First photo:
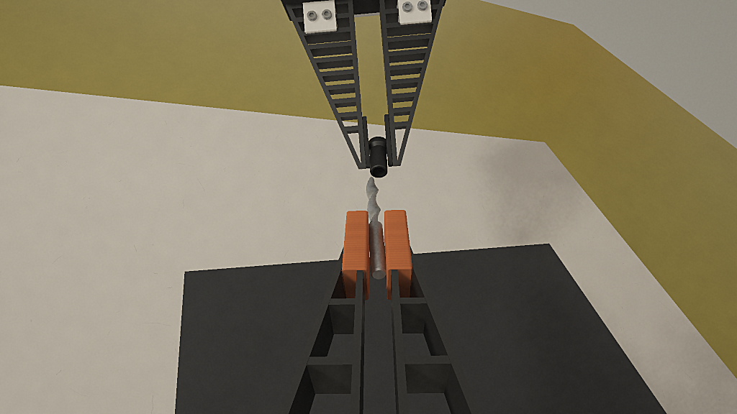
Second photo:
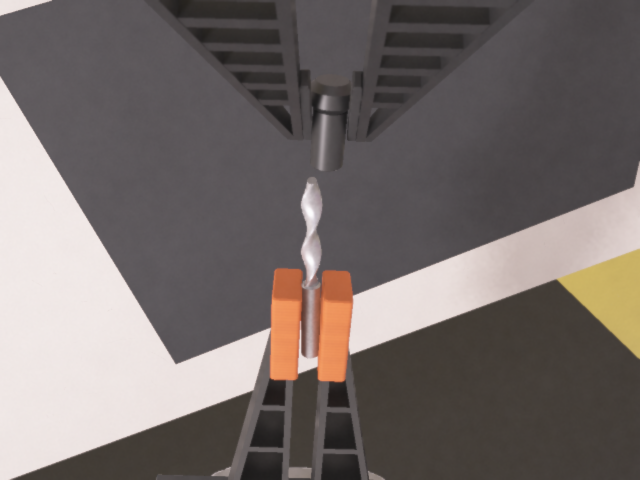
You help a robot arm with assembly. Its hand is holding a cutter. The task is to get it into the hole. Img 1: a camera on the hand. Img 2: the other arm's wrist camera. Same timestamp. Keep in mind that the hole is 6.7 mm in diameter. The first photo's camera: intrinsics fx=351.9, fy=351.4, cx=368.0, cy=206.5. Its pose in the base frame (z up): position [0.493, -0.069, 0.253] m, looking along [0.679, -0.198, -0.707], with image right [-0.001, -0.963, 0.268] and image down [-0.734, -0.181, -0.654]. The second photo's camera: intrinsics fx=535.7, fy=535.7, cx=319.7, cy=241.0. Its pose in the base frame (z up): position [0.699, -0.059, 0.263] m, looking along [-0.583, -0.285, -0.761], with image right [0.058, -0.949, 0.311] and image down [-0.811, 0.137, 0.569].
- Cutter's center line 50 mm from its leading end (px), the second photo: [310, 324]
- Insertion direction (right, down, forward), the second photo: [0.06, -0.80, -0.60]
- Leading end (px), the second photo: [311, 180]
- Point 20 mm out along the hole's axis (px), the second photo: [321, 222]
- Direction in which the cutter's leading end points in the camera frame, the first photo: [-0.04, -0.61, 0.79]
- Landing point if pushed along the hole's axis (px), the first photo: [371, 173]
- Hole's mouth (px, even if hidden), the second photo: [326, 164]

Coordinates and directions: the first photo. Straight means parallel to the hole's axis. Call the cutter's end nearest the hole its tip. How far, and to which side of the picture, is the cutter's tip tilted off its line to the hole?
2° to the left

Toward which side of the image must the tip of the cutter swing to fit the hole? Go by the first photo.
Right
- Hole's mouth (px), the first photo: [378, 172]
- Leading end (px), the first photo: [371, 181]
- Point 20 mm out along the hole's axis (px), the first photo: [379, 200]
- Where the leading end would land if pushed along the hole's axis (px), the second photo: [313, 162]

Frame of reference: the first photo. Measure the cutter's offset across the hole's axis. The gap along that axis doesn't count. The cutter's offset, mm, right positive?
-3.7 mm

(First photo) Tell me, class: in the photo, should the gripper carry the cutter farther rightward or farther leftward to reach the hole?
It should carry it farther rightward.

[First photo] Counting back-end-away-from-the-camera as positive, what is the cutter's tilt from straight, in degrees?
-10 degrees

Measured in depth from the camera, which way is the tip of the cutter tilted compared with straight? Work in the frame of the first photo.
Away from the camera
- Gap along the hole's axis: 6.0 mm

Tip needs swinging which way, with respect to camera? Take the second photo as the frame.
Toward the camera.
